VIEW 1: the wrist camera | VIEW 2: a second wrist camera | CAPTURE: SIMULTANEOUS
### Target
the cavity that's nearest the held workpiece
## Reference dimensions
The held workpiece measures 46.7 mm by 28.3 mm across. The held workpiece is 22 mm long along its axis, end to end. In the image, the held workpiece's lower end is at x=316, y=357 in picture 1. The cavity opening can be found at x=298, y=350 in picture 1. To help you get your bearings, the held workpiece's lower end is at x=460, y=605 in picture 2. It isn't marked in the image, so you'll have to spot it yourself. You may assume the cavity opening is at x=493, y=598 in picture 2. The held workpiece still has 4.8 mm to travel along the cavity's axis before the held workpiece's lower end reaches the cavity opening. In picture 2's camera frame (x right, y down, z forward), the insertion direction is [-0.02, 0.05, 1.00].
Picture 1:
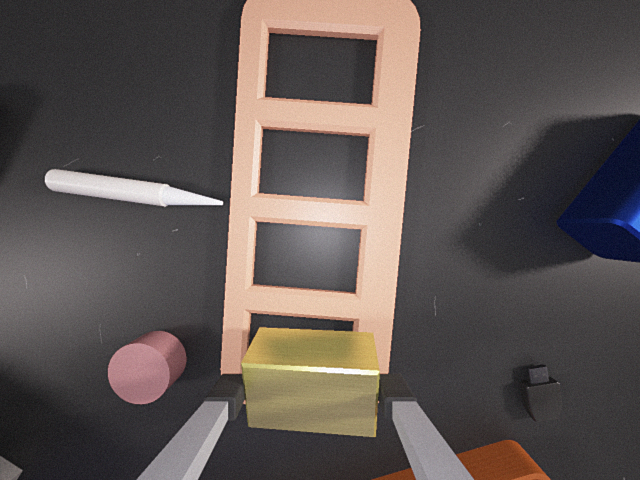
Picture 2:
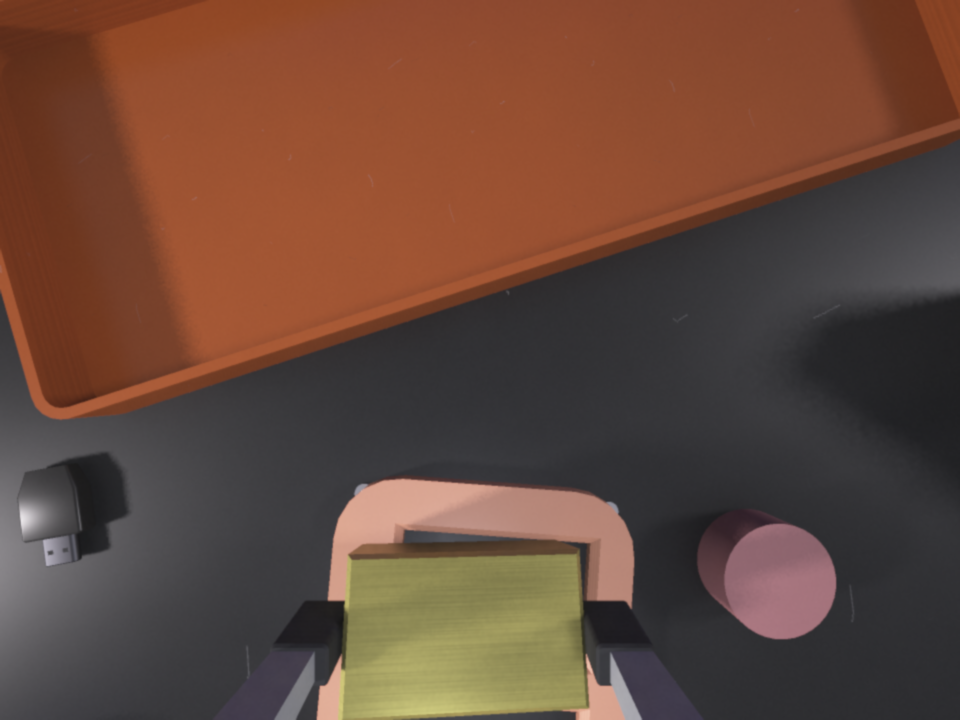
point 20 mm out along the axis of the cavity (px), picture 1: x=293, y=376
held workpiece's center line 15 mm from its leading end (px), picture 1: x=311, y=385
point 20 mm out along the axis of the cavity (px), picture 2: x=497, y=643
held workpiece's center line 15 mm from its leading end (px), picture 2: x=464, y=621
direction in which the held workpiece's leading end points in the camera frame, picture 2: [-0.09, 0.27, 0.96]
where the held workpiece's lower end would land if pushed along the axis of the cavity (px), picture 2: x=461, y=596
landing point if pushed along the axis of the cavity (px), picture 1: x=316, y=352
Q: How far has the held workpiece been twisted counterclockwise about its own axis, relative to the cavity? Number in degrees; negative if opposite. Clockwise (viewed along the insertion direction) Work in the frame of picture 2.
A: +4
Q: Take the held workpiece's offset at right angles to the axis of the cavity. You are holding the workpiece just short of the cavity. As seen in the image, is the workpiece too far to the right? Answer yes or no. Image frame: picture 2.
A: No
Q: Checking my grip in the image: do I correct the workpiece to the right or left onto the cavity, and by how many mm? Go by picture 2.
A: Right, 7.9 mm
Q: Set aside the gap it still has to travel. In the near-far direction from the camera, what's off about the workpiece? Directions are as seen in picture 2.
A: It's too near the camera.
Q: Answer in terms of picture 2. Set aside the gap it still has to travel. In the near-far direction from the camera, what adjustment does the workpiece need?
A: Move it farther from the camera.
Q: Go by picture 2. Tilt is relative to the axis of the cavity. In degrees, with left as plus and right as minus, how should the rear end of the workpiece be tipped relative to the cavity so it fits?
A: +5°
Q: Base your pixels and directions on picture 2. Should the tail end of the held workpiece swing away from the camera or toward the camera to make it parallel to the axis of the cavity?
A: away
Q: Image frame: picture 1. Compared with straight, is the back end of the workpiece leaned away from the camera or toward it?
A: Away from the camera
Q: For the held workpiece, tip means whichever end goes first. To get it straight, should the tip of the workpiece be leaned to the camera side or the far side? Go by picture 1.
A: Lean it 13° to the far side.
